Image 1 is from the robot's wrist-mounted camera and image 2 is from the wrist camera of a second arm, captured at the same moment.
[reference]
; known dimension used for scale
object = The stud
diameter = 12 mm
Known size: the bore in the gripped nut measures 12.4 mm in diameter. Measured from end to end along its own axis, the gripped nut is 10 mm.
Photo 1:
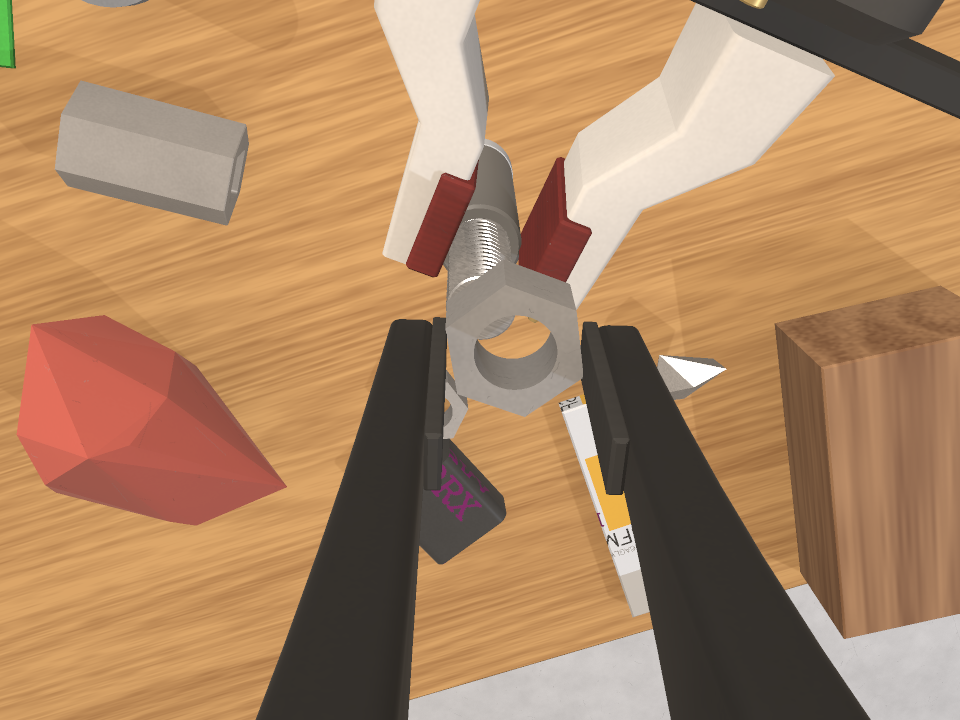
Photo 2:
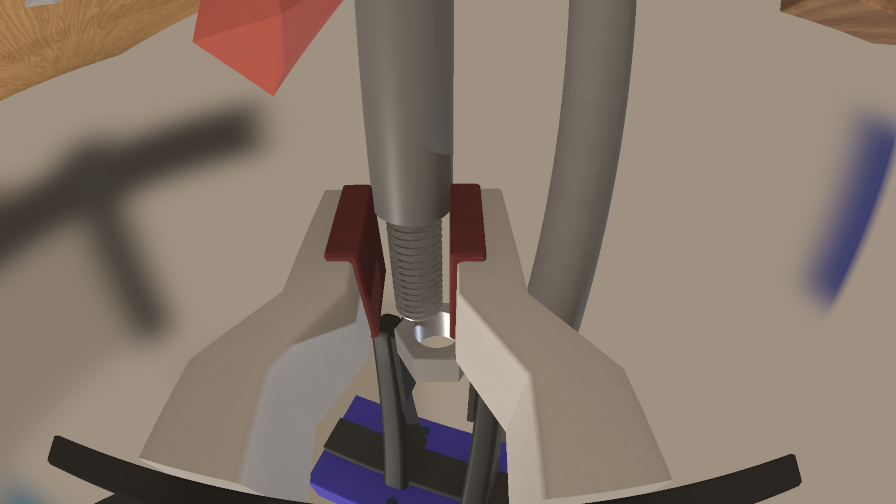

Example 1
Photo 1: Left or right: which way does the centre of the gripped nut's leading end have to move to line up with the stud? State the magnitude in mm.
left, 4.9 mm

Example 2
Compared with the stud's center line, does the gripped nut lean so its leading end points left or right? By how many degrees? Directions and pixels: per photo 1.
0°
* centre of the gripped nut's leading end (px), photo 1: (512, 323)
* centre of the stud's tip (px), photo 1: (481, 309)
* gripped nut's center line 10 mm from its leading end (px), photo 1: (515, 352)
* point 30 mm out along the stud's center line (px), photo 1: (484, 401)
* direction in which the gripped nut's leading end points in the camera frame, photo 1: [-0.01, -0.46, 0.89]
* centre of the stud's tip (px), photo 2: (419, 305)
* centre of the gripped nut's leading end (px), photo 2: (437, 329)
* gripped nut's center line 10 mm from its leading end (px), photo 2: (437, 352)
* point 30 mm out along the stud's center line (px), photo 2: (424, 373)
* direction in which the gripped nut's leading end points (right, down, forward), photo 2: [0.00, -0.78, -0.62]
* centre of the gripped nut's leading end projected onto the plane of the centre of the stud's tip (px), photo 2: (436, 311)
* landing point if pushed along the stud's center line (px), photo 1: (511, 306)

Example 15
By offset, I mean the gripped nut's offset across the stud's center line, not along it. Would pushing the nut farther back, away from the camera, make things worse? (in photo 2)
No

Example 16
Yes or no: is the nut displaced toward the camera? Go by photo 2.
Yes
